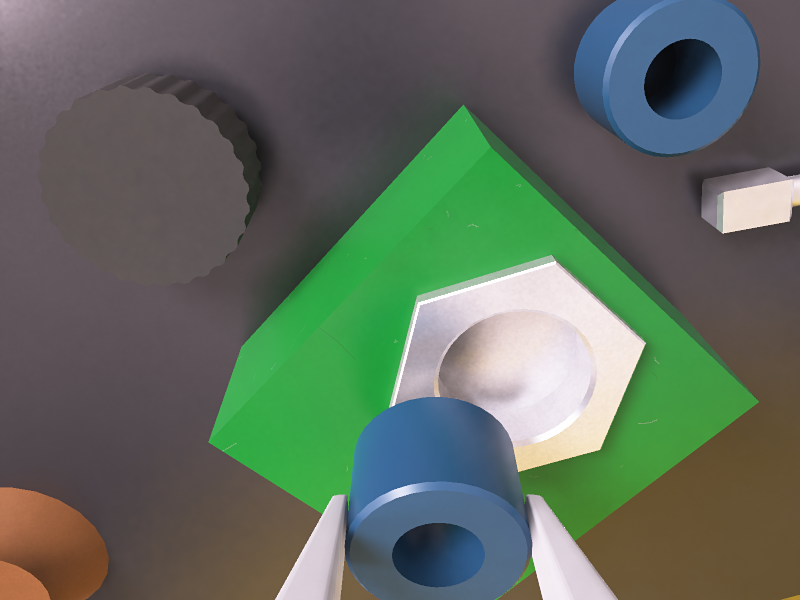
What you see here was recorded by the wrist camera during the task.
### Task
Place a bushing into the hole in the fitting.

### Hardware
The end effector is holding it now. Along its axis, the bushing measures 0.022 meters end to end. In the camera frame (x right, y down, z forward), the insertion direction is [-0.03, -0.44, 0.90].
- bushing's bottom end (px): (433, 461)
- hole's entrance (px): (515, 381)
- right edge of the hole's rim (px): (592, 365)
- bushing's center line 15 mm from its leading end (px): (436, 521)
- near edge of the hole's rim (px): (503, 315)
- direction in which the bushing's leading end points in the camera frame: [0.01, -0.48, 0.88]
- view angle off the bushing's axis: 42.2 degrees
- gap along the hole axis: 11 mm
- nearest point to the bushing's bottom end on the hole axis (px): (526, 415)
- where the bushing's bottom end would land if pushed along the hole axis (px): (429, 425)
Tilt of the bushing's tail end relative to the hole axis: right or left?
left
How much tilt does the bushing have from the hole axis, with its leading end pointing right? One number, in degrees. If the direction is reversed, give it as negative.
3.1
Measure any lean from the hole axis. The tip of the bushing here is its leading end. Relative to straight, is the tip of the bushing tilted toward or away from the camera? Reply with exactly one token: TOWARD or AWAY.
TOWARD
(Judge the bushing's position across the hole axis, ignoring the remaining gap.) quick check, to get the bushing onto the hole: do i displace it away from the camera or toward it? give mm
toward the camera, 6 mm
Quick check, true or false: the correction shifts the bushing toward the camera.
True
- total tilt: 3.6 degrees
